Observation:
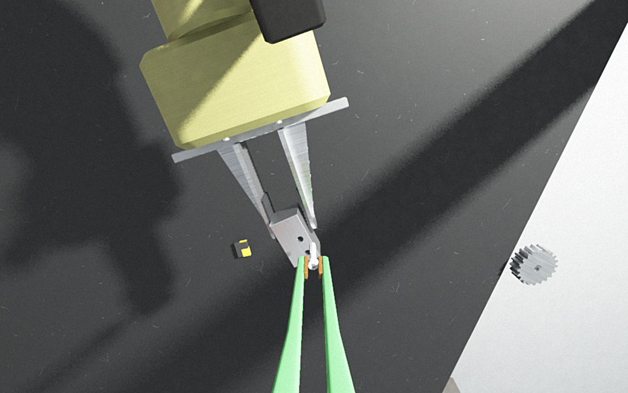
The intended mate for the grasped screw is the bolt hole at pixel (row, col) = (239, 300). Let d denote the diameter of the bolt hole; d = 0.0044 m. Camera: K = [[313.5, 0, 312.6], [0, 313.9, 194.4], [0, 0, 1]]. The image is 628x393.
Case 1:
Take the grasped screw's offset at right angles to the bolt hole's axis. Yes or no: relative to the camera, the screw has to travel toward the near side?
No
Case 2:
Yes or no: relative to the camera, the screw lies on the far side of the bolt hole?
No
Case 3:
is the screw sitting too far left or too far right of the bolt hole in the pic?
too far right
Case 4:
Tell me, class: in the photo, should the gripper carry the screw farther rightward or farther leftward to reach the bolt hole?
It should carry it farther leftward.
